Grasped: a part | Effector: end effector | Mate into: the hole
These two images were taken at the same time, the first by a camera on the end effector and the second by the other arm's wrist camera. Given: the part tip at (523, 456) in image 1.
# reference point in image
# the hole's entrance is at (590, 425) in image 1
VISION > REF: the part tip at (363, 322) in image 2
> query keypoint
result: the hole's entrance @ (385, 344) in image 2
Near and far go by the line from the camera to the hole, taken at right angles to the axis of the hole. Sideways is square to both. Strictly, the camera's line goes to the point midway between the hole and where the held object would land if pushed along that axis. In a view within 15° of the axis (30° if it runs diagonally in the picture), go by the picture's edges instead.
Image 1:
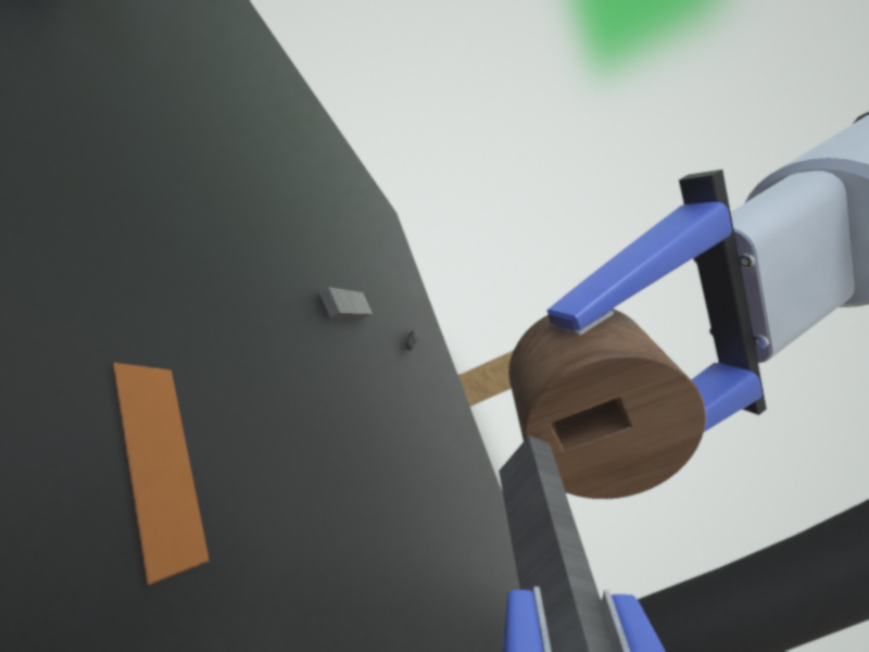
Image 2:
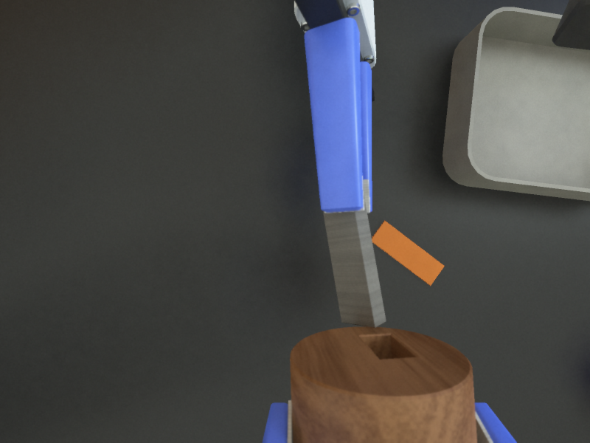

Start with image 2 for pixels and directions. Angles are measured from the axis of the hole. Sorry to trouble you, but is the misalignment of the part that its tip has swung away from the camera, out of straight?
Yes

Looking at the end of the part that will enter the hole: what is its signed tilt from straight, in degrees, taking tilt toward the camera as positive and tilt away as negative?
-2°

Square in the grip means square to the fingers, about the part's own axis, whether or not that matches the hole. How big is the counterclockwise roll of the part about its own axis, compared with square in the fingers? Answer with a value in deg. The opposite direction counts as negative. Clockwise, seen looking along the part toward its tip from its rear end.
-27

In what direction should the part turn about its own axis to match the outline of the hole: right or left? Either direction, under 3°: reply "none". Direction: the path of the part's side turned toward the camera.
Left

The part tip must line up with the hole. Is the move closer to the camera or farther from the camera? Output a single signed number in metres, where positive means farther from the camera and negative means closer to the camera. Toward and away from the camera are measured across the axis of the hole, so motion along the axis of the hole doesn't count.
-0.0211

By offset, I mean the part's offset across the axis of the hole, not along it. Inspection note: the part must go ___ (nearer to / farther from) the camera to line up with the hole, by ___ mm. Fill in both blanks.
Nearer to, 21.1 mm

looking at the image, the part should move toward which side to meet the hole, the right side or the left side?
the right side

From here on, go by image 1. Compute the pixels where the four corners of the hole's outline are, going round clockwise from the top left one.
(550, 424), (619, 398), (631, 427), (564, 451)

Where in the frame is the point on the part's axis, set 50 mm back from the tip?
(568, 636)

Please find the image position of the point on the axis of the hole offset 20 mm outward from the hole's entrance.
(612, 473)

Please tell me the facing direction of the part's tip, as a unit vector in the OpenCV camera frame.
[-0.02, -0.51, 0.86]

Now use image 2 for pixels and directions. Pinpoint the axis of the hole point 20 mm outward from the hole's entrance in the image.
(383, 285)

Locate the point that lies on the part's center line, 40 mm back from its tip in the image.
(346, 227)

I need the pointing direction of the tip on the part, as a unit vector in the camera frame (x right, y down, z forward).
[0.16, 0.99, -0.05]

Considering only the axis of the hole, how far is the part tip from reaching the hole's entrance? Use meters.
0.0011 m

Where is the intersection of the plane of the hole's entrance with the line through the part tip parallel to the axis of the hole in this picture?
(363, 325)

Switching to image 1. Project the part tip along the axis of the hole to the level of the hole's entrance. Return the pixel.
(522, 453)
